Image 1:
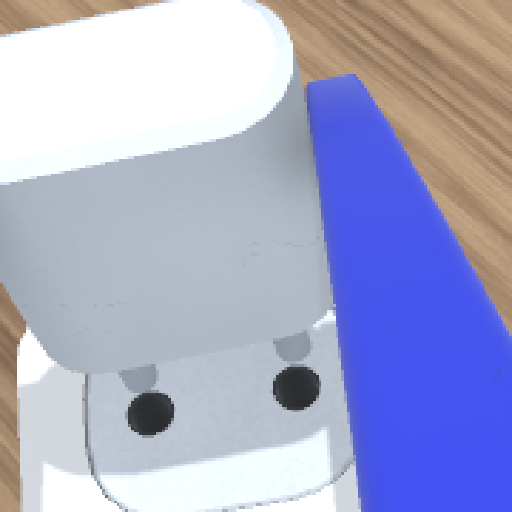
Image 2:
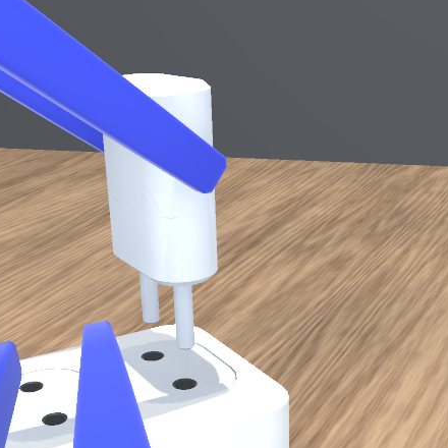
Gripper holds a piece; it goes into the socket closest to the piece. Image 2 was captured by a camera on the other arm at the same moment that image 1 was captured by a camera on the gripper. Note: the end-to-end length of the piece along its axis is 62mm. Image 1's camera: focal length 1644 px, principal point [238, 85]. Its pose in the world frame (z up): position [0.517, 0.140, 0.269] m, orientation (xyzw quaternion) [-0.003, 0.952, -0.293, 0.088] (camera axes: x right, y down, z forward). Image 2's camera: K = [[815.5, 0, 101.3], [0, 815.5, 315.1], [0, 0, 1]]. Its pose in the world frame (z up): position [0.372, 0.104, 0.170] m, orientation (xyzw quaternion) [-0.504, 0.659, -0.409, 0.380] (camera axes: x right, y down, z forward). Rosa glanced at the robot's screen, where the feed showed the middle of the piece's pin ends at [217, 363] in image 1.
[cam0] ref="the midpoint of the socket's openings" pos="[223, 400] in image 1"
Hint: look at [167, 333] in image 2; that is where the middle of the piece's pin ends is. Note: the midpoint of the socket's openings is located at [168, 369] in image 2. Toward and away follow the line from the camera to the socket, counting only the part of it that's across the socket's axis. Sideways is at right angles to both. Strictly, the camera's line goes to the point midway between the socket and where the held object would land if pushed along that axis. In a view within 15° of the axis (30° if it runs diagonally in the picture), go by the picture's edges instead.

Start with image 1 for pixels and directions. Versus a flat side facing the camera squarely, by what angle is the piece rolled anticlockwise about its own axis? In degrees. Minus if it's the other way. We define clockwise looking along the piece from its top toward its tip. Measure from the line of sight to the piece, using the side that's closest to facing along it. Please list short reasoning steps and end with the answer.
Across its tip, its midline runs from [125, 381] to [310, 344]
Square to the camera, that would run from [129, 400] to [304, 325]
So it's rolled about 13° clockwise
=> -13

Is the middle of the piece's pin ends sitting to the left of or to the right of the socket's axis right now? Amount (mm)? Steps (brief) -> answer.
Tip at [217, 363], socket at [223, 400]
Gap along the axis ≈ 10.6 mm
Pushed straight in, it lands at [232, 398]
Its miss has a component of 9.3 px to the right
Scale that way ≈ 7.88 px/mm
Offset = 9.3 / 7.88 = 1.2 mm
=> 1.2 mm right

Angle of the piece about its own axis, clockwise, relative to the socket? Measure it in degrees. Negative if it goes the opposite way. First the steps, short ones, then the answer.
Across its tip, its midline runs from [125, 381] to [310, 344]
Matched to the socket, that would run from [125, 379] to [311, 346]
So it's rolled about 1° anticlockwise
=> -1
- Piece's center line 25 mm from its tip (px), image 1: [177, 267]
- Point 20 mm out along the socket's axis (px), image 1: [193, 331]
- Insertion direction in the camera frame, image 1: [0.17, 0.56, 0.81]
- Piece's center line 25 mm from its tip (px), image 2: [161, 238]
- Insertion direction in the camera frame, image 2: [0.09, 0.92, 0.38]
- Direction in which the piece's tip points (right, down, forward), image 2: [0.09, 0.92, 0.38]
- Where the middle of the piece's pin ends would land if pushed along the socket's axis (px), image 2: [170, 371]

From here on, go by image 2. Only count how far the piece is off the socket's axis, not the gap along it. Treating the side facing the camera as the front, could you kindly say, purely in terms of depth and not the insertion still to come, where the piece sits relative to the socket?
In front of it

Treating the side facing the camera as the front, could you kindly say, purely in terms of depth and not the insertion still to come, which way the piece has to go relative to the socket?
Toward the back
